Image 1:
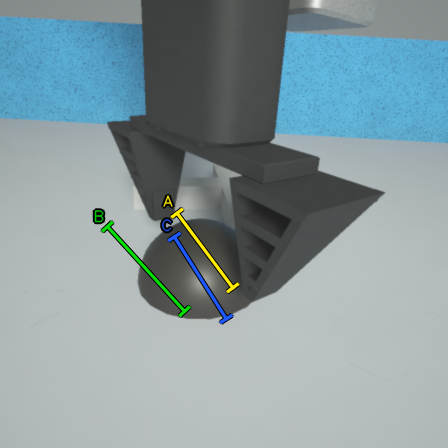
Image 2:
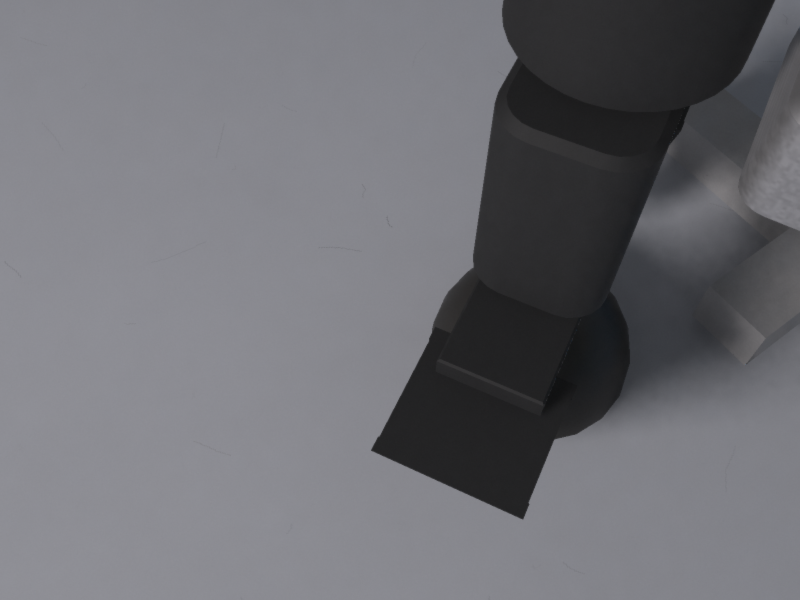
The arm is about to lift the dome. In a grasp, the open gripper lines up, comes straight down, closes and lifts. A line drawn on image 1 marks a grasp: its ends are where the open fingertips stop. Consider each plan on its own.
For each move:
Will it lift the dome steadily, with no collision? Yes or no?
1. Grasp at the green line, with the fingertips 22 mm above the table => No
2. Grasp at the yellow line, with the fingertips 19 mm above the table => No
